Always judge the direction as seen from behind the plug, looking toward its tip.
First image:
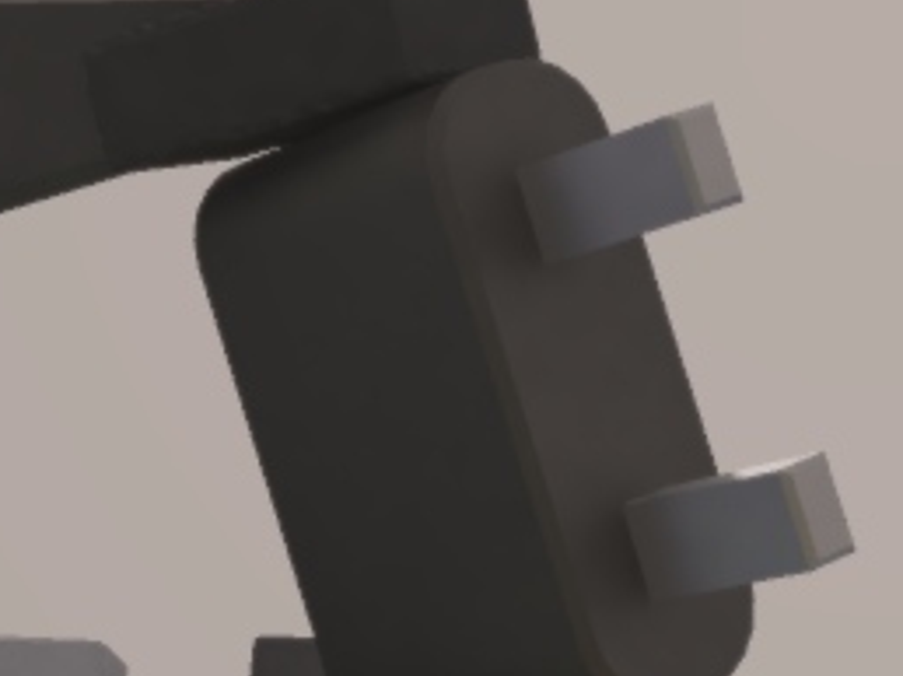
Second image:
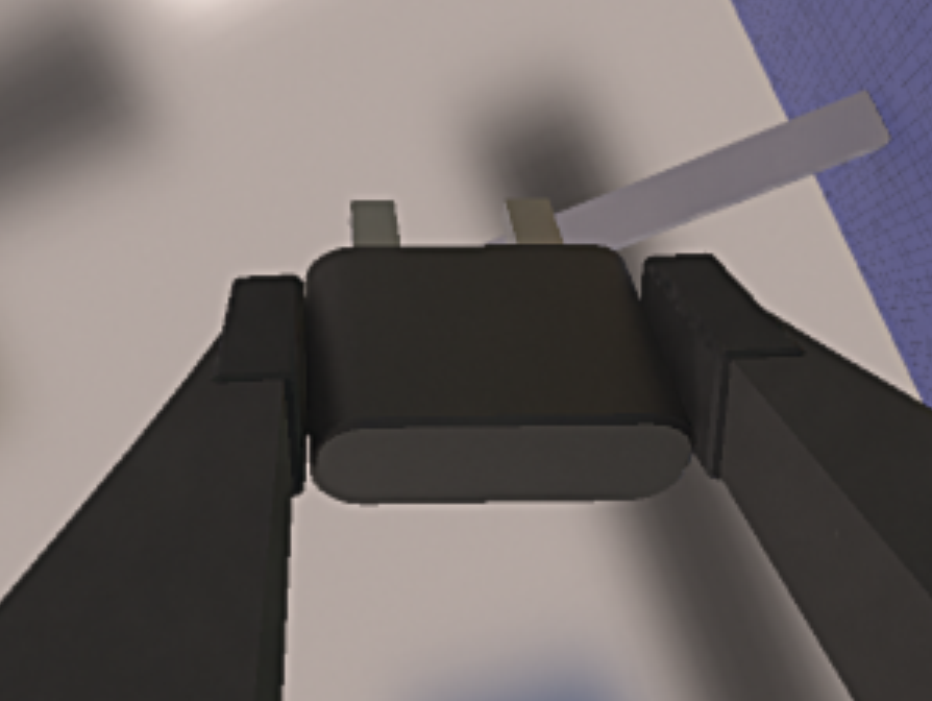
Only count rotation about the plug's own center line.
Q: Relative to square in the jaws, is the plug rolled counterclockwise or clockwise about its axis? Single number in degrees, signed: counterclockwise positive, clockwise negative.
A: -4

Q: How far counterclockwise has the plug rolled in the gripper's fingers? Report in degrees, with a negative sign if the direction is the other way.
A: -4
